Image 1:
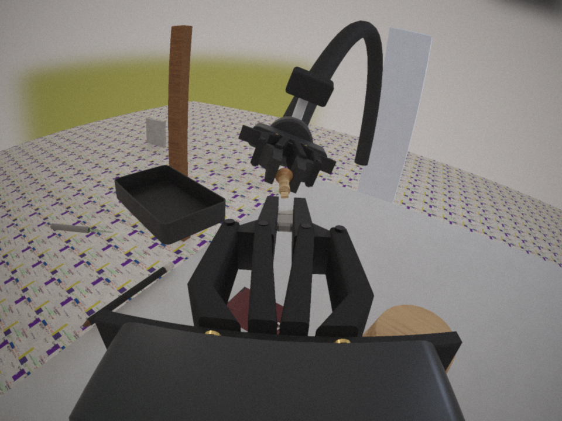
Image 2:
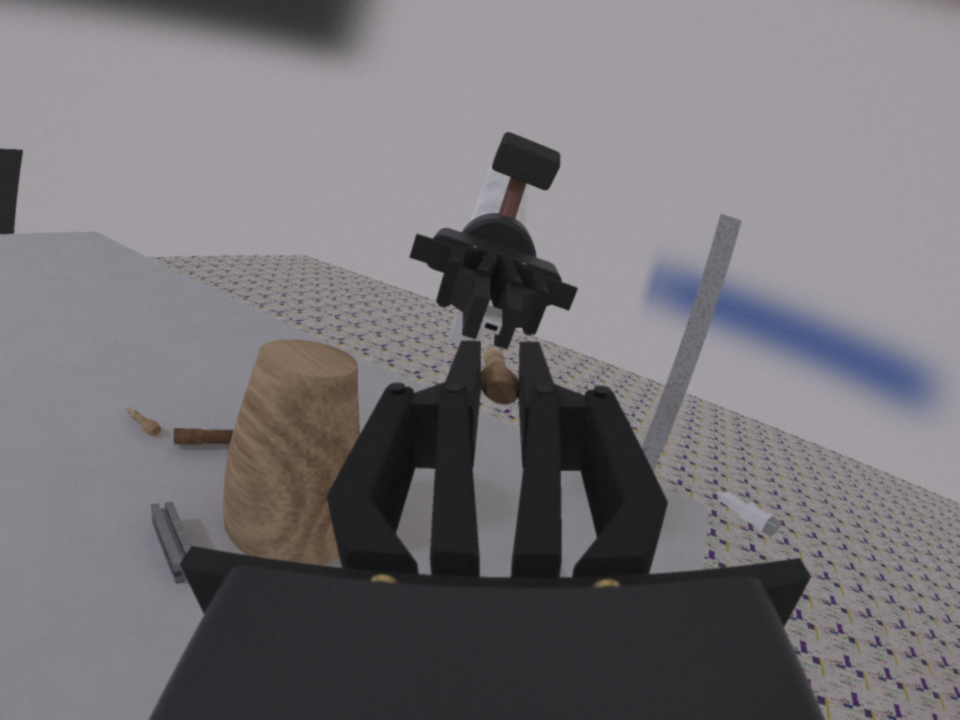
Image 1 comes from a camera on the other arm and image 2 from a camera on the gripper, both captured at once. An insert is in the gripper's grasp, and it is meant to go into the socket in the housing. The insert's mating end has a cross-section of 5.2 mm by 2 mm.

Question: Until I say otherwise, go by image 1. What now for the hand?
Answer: Tilt the insert's back end 3 deg to the right and 6 deg away from the viewer, pivoting on its tip. Twist it 8 deg anticlockwise, as seen from its back end. Move the insert 1 mm to the right and 1 mm toward the viewer. Then guide it straight in.
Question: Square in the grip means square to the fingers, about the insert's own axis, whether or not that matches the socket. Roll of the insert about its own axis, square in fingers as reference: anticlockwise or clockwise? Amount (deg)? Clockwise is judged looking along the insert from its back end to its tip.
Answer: Clockwise, 26 deg
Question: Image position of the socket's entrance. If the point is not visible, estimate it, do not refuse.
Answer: (285, 210)
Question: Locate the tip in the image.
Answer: (284, 197)
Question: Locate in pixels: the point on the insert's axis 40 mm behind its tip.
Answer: (283, 174)
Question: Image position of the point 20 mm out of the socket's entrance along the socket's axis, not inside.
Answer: (286, 198)
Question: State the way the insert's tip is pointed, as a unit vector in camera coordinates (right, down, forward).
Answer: [0.00, 0.48, -0.88]
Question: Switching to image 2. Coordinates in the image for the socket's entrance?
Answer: (491, 327)
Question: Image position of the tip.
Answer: (492, 350)
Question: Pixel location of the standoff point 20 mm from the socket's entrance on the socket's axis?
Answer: (490, 342)
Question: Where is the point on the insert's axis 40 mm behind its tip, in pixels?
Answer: (500, 386)
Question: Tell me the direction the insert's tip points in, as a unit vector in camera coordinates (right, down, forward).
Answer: [-0.04, -0.30, 0.95]
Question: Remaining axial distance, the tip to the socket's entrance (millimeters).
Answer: 26 mm
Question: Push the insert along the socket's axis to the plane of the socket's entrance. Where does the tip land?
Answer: (492, 329)
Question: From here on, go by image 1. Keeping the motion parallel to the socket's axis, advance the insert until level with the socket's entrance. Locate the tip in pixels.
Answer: (283, 212)
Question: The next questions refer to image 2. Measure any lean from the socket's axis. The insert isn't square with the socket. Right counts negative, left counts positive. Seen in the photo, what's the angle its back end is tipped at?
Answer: -4°
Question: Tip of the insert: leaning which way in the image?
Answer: Left
